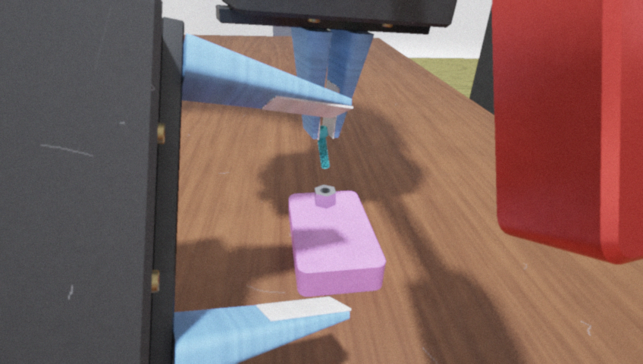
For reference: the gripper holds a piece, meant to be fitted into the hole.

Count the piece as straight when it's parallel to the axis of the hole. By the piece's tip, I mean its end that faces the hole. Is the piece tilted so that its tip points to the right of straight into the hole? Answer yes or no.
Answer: yes
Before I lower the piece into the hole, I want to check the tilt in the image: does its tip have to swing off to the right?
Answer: No
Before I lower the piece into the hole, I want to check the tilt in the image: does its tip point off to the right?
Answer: Yes
